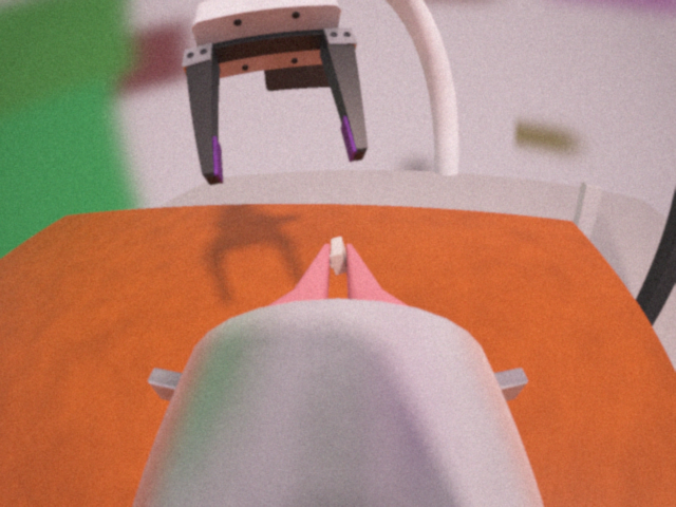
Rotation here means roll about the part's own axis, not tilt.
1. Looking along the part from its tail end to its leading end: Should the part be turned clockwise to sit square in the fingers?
Yes
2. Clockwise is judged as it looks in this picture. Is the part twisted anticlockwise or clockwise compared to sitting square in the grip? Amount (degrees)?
17 degrees anticlockwise
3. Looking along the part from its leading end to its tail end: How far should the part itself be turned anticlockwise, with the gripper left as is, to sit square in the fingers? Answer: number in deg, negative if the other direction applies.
17
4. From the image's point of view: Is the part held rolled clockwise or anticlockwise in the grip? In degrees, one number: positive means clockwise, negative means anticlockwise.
-17
